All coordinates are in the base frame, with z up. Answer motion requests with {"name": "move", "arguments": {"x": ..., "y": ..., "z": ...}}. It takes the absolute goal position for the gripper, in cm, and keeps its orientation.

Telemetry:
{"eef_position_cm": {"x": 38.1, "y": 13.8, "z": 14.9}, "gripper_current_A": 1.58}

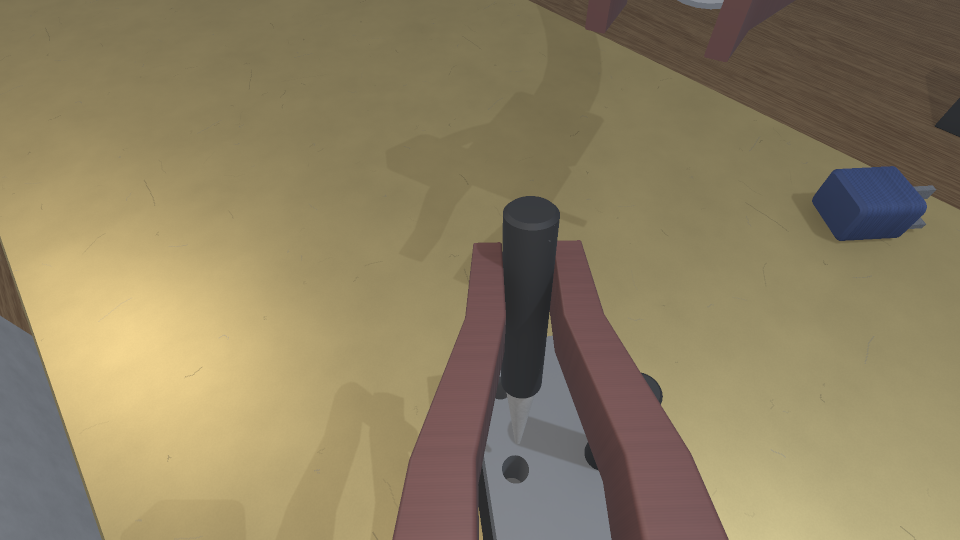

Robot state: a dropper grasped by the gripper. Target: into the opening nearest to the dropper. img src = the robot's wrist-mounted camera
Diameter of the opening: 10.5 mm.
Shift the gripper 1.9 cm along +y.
{"name": "move", "arguments": {"x": 38.1, "y": 15.7, "z": 14.9}}
